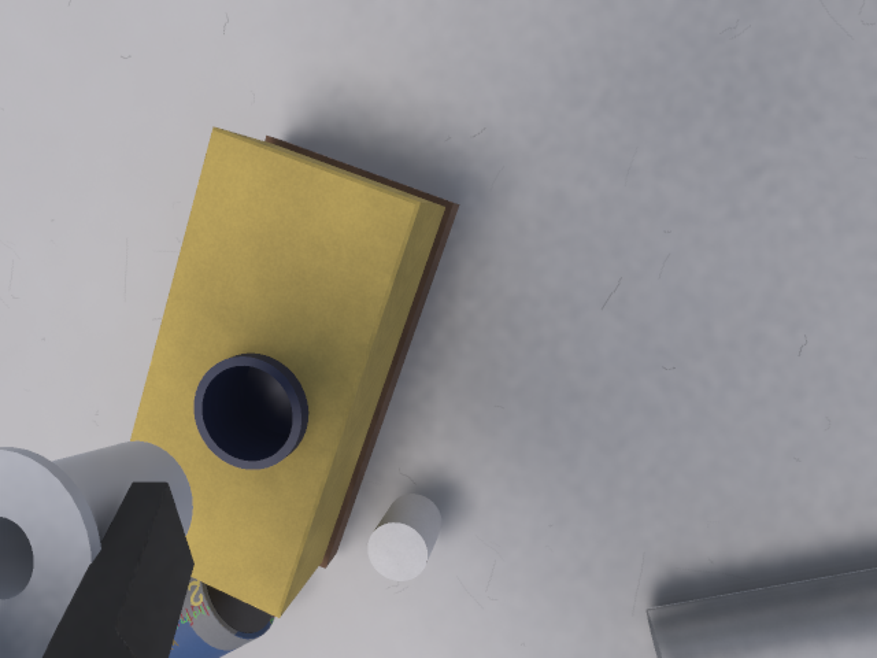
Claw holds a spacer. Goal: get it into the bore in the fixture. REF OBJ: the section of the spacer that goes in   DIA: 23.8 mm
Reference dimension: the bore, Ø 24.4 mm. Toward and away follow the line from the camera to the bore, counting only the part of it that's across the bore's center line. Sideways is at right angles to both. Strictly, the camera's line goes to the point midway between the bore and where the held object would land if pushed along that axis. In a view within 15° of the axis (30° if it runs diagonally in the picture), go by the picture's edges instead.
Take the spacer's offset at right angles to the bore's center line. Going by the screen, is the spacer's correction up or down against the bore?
The correction is up on the screen.

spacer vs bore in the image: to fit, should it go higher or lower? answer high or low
high

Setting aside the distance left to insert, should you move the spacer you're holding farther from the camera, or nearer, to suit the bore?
Nearer

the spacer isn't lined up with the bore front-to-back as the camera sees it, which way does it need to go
forward, toward the camera

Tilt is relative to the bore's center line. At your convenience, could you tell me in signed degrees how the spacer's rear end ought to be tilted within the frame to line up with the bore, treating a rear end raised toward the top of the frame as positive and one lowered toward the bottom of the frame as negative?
-8°

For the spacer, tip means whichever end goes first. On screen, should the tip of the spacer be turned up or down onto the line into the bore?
up

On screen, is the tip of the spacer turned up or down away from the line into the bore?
down
